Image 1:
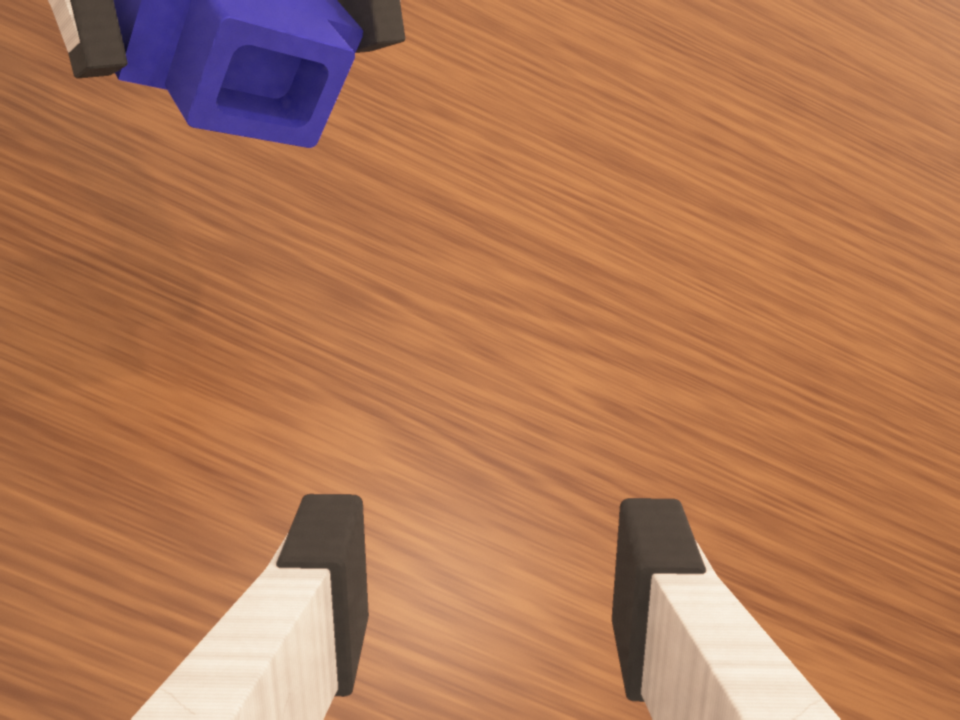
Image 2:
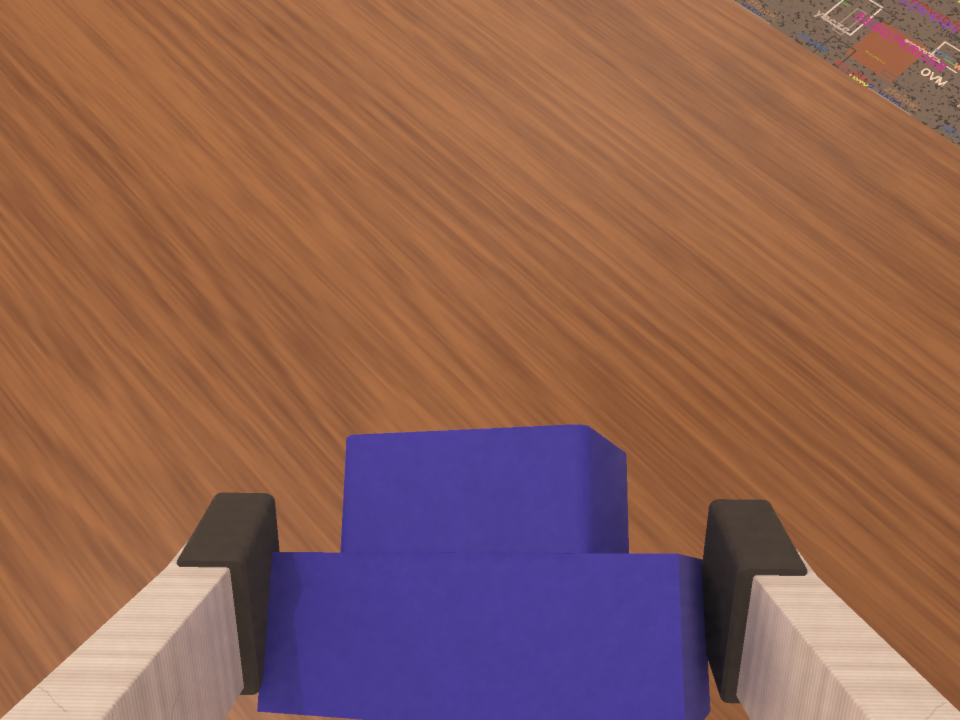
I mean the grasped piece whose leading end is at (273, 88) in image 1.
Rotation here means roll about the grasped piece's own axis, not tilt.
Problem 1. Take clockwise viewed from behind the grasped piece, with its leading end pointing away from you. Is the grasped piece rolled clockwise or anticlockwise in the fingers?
Anticlockwise

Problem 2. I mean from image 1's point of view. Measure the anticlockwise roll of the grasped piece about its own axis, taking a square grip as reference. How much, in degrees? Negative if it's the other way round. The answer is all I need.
-19.3

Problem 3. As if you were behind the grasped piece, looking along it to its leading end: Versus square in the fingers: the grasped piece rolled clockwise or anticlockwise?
Anticlockwise
